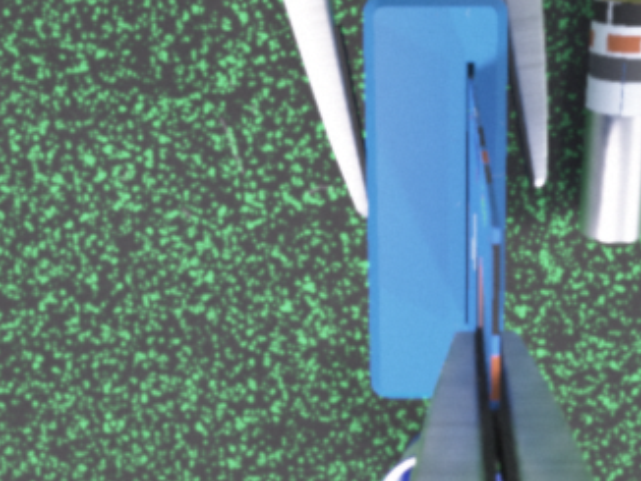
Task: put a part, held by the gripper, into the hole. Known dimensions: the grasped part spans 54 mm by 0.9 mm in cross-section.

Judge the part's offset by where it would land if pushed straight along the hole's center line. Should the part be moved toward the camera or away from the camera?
toward the camera

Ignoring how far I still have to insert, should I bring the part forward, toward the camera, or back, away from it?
I should bring it forward.

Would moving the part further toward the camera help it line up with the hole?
Yes
